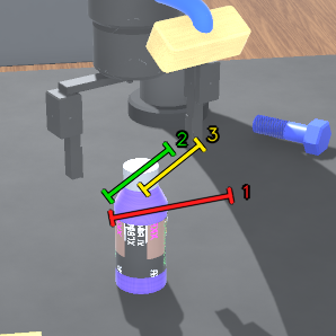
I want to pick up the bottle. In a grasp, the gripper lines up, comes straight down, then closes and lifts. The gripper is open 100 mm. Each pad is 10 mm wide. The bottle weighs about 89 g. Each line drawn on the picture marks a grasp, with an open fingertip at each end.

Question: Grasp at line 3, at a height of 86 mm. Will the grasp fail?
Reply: Yes
